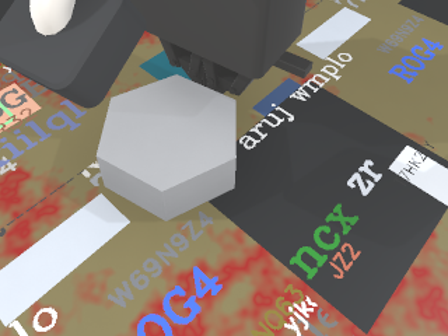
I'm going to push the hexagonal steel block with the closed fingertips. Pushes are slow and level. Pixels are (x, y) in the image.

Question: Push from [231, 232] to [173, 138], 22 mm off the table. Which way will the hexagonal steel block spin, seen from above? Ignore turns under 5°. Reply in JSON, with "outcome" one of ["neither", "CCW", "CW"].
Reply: {"outcome": "neither"}
